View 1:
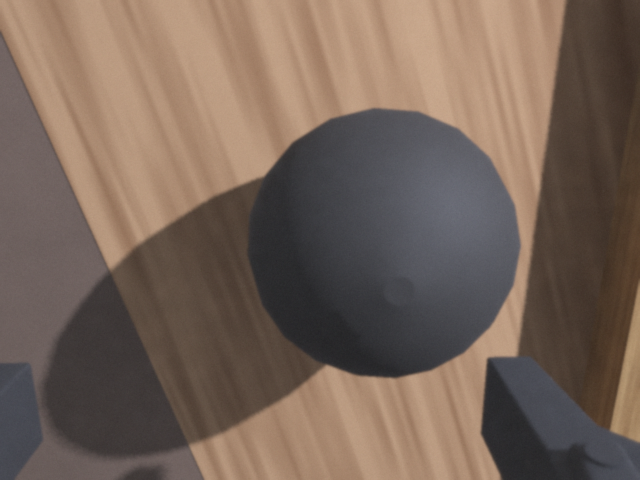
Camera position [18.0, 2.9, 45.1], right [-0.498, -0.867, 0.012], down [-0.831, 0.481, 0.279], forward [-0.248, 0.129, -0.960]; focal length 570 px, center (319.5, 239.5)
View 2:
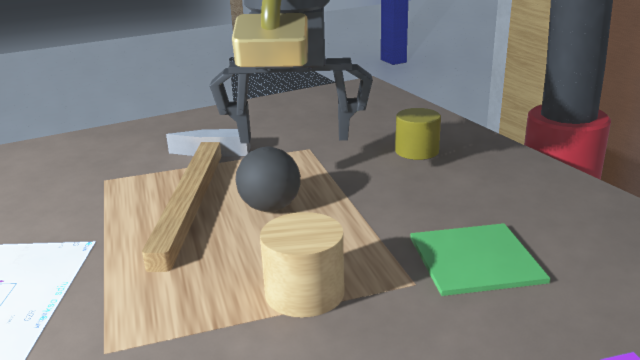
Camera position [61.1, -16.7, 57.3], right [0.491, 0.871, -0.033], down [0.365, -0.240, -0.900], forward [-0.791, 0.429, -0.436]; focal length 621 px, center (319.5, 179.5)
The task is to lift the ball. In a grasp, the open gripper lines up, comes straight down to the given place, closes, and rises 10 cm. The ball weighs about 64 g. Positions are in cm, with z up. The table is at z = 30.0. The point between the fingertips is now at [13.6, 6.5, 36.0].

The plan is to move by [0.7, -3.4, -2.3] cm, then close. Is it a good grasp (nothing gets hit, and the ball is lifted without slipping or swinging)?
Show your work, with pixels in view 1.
Open fingertips: [196, 246] and [582, 242]
Their height above the table: 3.7 cm
Way in: clear.
The fingers overlap it by 2.2 cm from their tips.
Width at the pads: 5.5 cm
Once gripped, the pads press on it about 10° from head-on.
Weight: about 64 g
Center of mass: [380, 242], 0.2 cm horizontally from the middle of where it's gripped
The pads can hold that.
Answer: Yes.
